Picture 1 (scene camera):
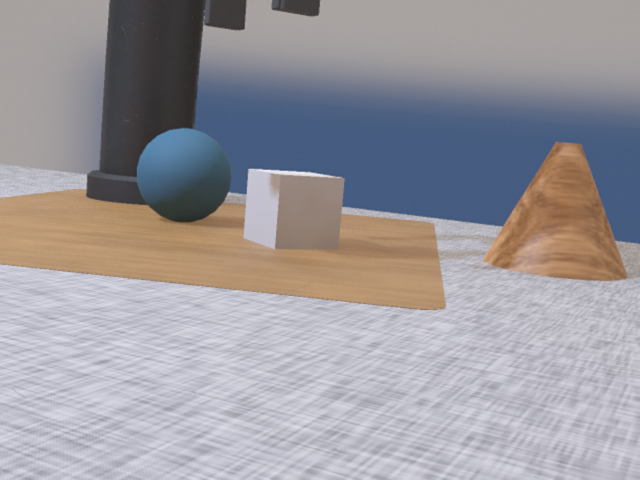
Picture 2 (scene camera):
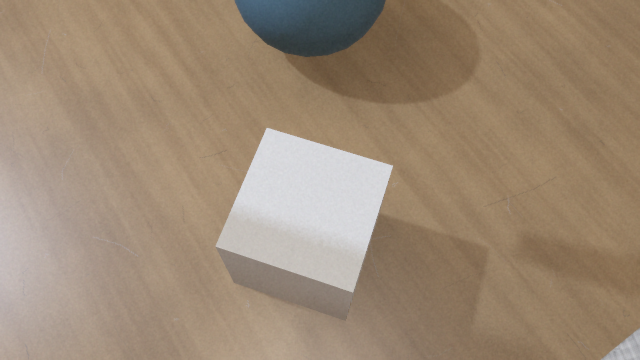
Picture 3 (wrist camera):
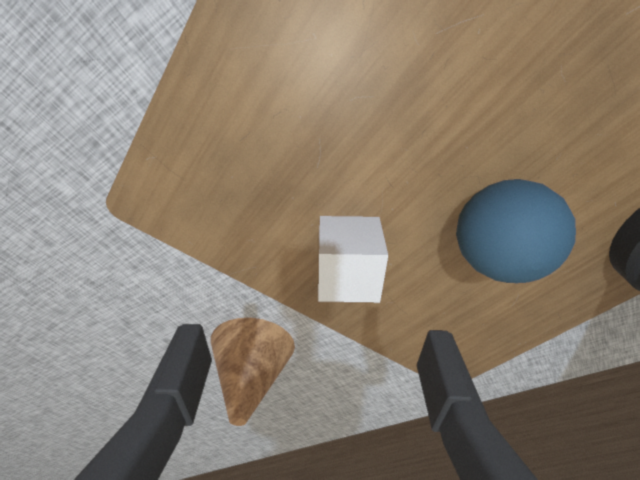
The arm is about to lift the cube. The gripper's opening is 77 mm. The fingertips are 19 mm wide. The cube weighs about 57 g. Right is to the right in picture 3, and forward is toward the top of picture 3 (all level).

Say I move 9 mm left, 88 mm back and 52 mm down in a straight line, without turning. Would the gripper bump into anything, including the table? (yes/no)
no
